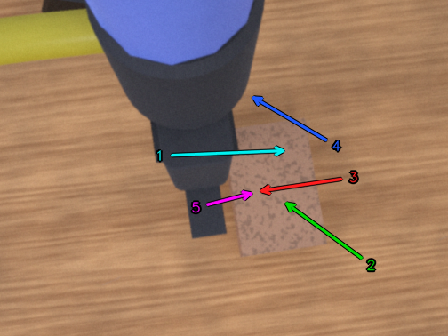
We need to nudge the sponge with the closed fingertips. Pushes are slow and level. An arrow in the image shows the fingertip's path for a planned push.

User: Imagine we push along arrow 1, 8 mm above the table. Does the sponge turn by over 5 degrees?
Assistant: Yes
